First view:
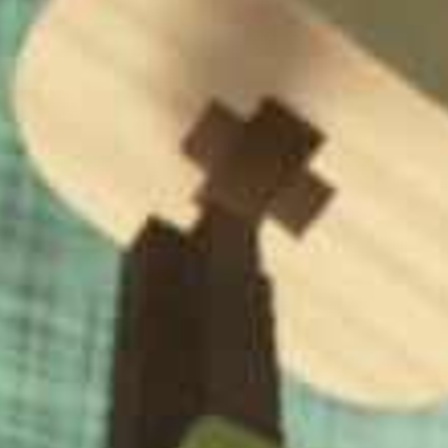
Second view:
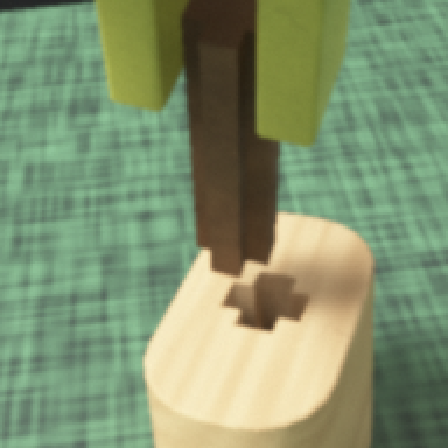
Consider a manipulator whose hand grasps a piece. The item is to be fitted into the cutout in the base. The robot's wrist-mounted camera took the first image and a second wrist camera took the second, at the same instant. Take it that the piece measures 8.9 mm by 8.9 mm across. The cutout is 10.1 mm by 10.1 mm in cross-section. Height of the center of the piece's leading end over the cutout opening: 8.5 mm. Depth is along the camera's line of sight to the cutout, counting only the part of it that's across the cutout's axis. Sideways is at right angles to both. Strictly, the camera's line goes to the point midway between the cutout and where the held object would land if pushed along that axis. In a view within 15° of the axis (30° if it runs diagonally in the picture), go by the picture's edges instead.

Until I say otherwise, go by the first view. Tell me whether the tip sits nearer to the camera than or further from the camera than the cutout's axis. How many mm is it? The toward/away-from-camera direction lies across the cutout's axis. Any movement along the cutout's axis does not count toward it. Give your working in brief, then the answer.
The first view: tip at (197, 266), cutout at (256, 170)
The second view: tip at (236, 244), cutout at (266, 300)
Let g be the gap along the axis, d the offset away from the first view's camera, and s the offset to the right in the first view
s ≈ 0.3 mm
In the first view it looks 7.0 mm out along the axis: 0.5 g + 0.87 d = 7.0
In the second view it looks 6.7 mm out along the axis: 0.74 g + 0.2 d - 0.64 s = 6.7
Solving: g = 8.5 mm, d = 3.2 mm
Answer: 3.2 mm further
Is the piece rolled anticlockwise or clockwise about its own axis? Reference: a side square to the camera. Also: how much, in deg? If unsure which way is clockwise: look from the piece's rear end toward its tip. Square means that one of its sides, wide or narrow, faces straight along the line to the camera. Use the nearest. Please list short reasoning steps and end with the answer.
Across its tip, its midline runs from (135, 233) to (258, 298)
Square to the camera, that would run from (125, 265) to (268, 266)
So it's rolled about 31° clockwise
Answer: 31 deg clockwise
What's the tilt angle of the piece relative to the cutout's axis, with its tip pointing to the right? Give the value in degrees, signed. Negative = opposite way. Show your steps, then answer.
Tip at (197, 266)
10 mm back along its center line: (196, 355)
If it were straight, that would be at (142, 346)
The difference has a component of 49.6 px to the right
At about 17.55 px/mm, that's 49.6 / 17.55 = 2.8 mm
Its rear end leans asin(2.8 / 10) = 16° that way, so its tip points to the left
Answer: -16
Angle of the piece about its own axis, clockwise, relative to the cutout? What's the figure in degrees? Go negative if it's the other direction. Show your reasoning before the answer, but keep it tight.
Across its tip, its midline runs from (135, 233) to (258, 298)
Matched to the cutout, that would run from (136, 232) to (257, 299)
So it's rolled about 1° anticlockwise
Answer: -1
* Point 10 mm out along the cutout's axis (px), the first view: (210, 237)
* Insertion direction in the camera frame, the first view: [0.29, -0.31, 0.91]
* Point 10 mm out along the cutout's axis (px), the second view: (262, 236)
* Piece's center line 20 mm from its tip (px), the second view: (234, 140)
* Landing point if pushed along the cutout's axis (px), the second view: (240, 297)
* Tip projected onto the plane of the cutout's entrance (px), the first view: (237, 207)
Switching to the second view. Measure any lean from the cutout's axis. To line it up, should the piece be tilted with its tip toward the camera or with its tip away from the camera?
Tilt it 18° with its tip toward the camera.
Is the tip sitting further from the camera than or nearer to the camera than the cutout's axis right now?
Further
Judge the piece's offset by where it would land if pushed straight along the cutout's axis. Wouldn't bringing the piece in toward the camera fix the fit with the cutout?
Yes
